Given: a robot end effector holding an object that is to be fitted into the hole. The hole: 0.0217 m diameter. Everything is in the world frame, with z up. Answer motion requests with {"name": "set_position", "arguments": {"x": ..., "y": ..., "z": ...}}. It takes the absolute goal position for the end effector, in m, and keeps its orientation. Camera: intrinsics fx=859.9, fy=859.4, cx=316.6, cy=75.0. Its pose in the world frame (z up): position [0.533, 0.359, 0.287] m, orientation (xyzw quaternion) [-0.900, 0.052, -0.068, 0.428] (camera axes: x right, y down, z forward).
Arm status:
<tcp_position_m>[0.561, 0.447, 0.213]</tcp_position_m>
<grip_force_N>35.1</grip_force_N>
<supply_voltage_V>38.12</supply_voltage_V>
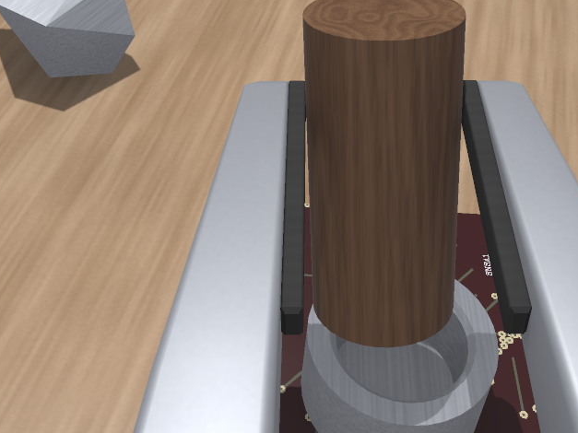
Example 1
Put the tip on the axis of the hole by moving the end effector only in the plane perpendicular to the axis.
{"name": "set_position", "arguments": {"x": 0.566, "y": 0.449, "z": 0.213}}

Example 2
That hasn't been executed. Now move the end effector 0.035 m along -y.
{"name": "set_position", "arguments": {"x": 0.561, "y": 0.412, "z": 0.213}}
